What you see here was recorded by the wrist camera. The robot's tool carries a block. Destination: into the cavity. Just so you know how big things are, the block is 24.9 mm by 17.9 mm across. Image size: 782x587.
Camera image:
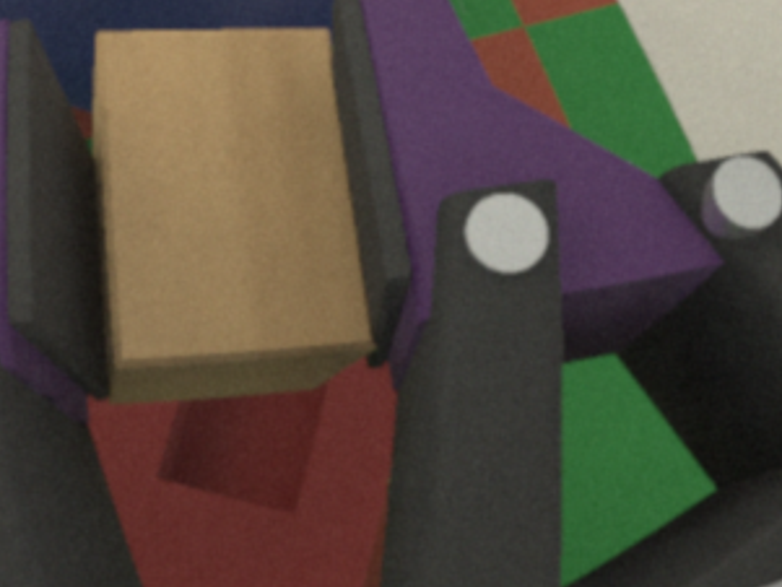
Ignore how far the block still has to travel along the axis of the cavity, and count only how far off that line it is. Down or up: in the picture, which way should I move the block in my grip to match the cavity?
down
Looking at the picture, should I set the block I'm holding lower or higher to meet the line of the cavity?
lower
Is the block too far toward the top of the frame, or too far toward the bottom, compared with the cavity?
Too far toward the top
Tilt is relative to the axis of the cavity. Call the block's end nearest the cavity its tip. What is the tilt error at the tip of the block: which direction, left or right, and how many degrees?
Left, 13°
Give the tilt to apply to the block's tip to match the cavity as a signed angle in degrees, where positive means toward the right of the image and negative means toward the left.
+13°
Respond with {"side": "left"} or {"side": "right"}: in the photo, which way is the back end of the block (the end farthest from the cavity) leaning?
{"side": "right"}
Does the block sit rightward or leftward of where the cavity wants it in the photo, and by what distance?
Leftward, 1.7 mm
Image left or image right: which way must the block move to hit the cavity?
Image right
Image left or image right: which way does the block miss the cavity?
Image left
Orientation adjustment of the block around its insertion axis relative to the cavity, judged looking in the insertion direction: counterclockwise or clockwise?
clockwise
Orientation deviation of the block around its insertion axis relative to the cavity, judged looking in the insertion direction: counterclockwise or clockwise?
counterclockwise
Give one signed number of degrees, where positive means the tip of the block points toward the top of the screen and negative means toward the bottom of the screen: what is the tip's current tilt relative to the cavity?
3
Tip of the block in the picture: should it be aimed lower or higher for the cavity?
lower
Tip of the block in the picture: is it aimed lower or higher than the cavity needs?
higher
